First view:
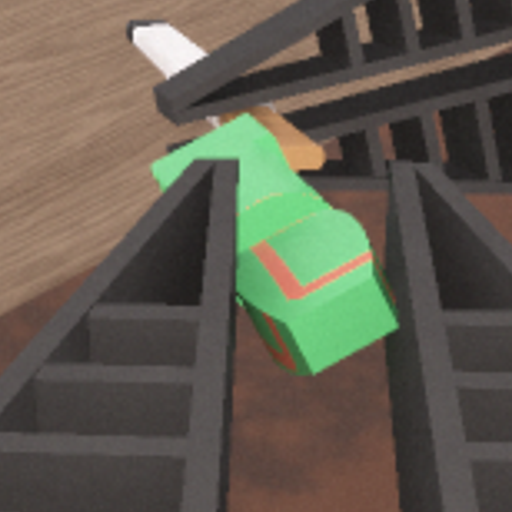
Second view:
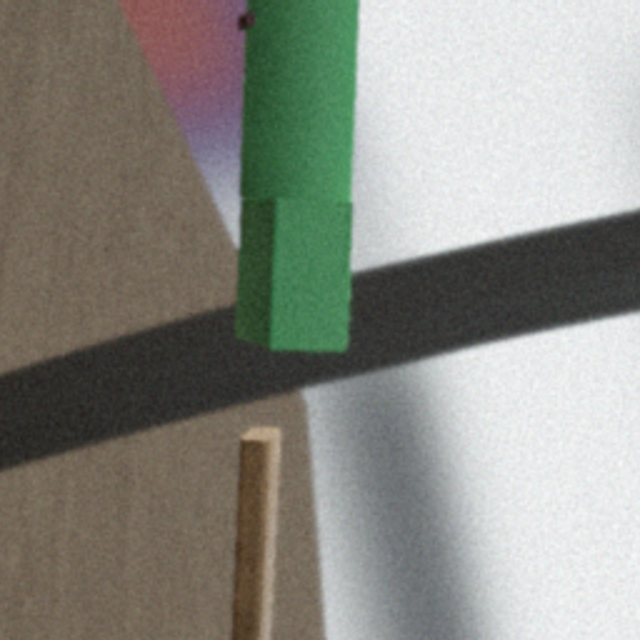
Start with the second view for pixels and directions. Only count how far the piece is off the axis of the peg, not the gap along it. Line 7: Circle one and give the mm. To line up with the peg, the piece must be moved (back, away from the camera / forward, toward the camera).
Forward, toward the camera, 8.2 mm
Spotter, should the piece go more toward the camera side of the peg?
Yes
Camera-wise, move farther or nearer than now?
Nearer
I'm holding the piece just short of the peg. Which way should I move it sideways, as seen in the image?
Left.
